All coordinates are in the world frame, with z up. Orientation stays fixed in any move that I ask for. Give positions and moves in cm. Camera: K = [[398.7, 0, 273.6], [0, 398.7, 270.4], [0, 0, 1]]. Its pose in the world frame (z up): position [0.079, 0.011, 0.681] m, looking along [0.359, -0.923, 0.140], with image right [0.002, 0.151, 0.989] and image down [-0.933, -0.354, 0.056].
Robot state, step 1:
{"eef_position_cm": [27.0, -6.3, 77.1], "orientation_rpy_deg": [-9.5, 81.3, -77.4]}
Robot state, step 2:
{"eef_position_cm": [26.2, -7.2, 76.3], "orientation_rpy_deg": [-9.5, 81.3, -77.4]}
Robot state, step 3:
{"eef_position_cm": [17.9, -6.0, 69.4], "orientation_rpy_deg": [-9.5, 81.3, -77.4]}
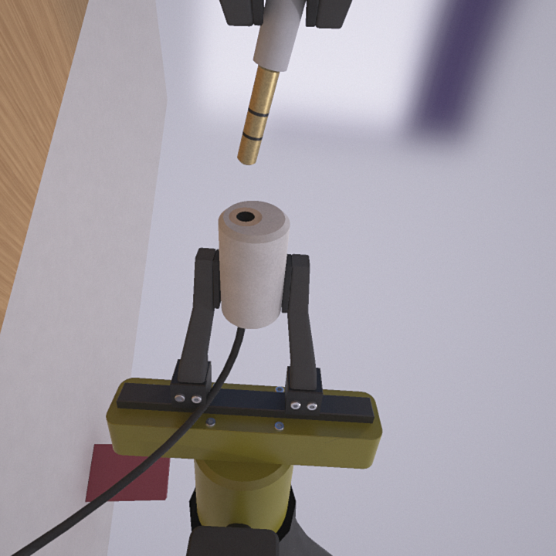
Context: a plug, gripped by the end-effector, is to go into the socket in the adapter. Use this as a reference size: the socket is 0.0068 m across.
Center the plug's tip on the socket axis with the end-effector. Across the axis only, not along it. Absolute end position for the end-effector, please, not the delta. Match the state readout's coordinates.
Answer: [18.0, -6.1, 69.4]
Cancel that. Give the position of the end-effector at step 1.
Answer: [27.0, -6.3, 77.1]
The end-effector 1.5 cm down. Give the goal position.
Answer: [17.9, -6.0, 67.9]
